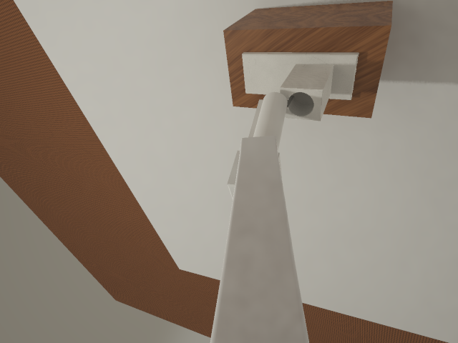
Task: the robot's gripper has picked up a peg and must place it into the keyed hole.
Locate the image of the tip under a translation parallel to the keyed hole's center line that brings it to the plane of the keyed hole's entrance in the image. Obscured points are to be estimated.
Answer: (276, 100)
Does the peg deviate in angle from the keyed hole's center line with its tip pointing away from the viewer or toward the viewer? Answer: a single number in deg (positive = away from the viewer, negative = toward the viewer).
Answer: -8
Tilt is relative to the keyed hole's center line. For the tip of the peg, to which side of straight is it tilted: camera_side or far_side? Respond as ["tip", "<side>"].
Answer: ["tip", "camera_side"]
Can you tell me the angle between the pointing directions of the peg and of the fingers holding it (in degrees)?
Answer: 17
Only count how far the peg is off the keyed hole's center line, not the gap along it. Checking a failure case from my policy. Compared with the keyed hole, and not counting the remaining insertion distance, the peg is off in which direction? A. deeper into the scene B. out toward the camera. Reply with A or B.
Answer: A
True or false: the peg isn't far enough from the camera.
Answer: False
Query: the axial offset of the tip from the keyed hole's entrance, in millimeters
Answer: 2
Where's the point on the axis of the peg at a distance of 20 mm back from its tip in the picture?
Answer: (271, 120)
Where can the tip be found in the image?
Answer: (275, 102)
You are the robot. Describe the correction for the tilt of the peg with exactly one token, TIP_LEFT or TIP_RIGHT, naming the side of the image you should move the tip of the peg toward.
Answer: TIP_RIGHT
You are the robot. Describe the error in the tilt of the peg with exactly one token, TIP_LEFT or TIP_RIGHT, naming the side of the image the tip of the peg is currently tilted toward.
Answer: TIP_LEFT
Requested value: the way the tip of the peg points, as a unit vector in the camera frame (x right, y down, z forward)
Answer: [0.24, -0.78, 0.57]
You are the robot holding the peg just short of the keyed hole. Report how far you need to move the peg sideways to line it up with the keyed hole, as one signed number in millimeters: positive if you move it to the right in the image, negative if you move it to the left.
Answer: +17 mm
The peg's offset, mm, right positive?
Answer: -17 mm
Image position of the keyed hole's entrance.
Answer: (300, 104)
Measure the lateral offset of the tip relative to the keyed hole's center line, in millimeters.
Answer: 18
